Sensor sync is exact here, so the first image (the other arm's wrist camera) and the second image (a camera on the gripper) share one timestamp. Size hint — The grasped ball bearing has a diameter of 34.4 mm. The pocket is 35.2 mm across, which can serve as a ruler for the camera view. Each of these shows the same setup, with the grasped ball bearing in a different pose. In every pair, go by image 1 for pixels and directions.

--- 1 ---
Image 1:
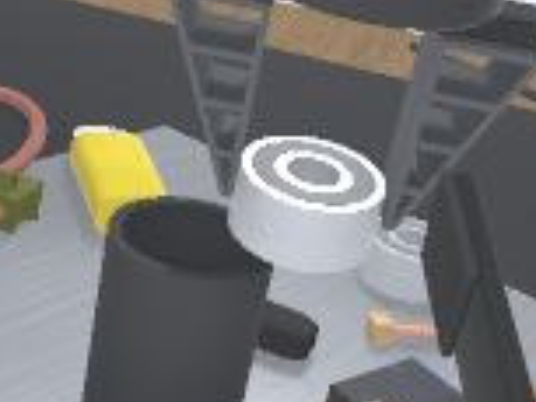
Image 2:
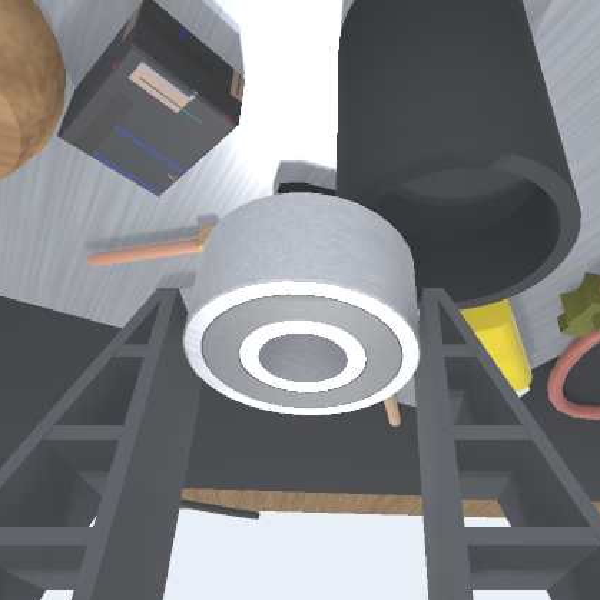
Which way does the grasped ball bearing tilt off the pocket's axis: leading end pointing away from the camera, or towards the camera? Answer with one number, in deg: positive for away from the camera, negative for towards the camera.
6
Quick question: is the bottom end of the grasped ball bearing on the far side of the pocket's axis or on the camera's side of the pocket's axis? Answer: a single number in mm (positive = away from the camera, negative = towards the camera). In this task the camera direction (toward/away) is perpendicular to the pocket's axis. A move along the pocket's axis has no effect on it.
-1.1
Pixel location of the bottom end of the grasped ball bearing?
(299, 229)
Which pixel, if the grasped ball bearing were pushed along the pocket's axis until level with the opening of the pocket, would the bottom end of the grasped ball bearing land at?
(292, 258)

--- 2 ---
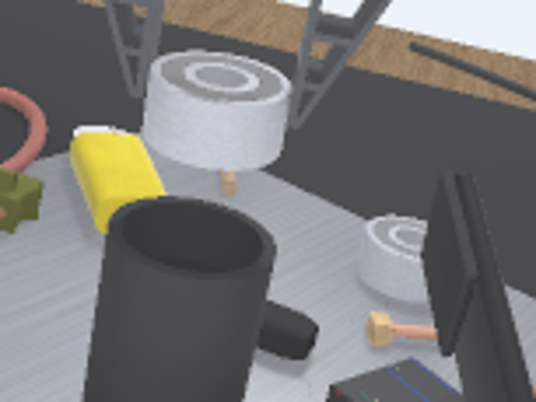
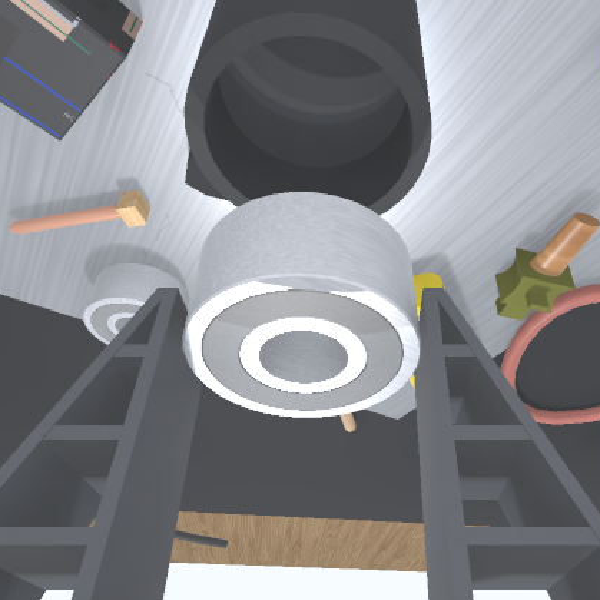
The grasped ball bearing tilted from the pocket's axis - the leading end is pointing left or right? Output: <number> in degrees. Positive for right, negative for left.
1
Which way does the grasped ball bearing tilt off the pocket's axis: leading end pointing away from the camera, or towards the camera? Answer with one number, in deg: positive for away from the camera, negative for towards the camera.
3
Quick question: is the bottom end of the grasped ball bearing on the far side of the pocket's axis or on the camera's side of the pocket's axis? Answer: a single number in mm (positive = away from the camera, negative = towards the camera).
10.7
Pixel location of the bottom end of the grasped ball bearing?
(212, 138)
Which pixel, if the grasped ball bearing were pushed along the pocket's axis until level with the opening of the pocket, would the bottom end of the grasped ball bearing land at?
(197, 216)

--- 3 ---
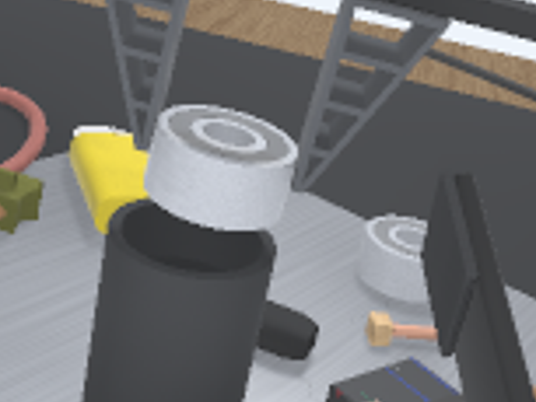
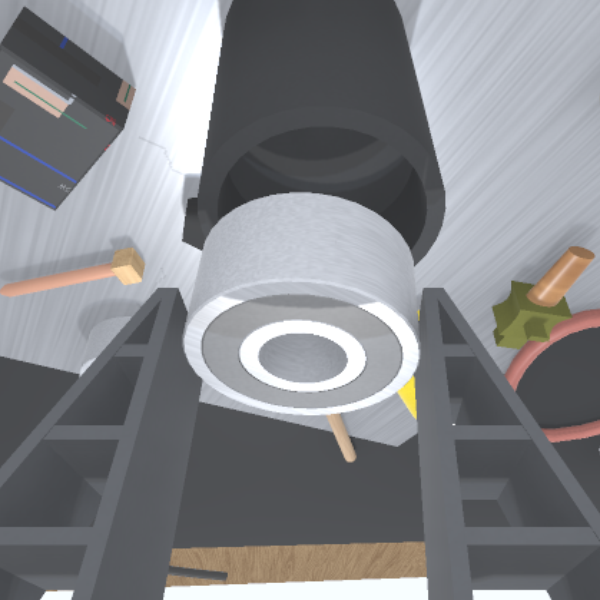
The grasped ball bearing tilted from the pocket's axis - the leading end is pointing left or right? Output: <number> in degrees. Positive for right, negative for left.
-4
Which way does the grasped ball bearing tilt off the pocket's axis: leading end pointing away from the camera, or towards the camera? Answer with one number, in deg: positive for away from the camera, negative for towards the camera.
0
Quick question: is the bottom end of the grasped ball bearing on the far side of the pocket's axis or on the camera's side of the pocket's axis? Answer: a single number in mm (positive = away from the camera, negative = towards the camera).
2.9
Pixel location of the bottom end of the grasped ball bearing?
(212, 194)
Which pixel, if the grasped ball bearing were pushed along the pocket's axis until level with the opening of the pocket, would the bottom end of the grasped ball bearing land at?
(205, 231)

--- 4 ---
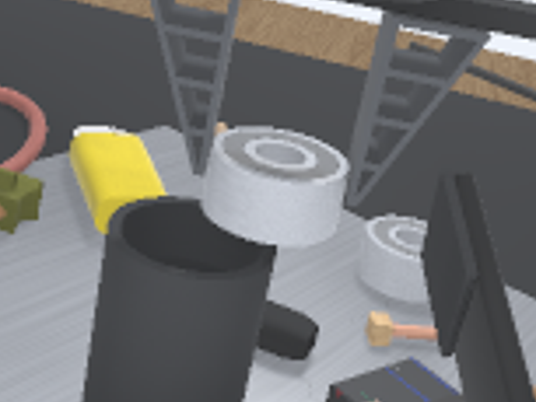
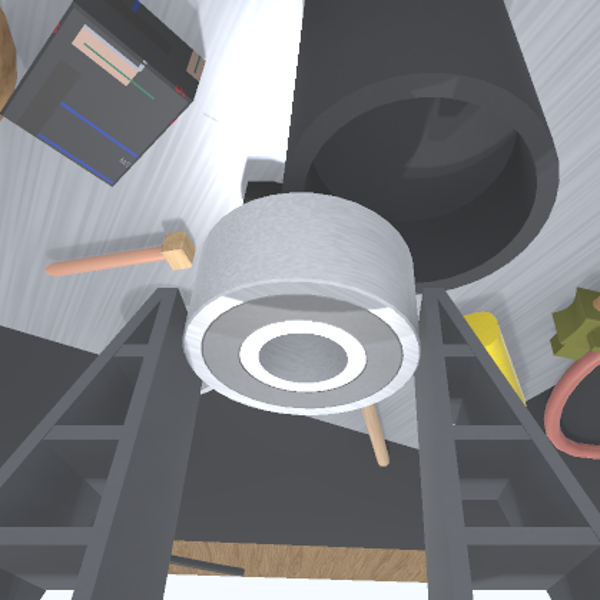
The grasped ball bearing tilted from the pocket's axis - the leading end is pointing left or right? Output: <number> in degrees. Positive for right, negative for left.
0
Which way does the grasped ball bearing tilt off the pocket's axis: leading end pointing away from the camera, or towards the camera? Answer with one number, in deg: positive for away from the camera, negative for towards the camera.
0
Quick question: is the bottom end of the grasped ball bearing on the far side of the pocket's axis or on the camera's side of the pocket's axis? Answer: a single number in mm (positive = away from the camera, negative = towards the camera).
10.8
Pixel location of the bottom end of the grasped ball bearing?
(268, 212)
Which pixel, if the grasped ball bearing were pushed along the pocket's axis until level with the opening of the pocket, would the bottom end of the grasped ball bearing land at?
(265, 229)
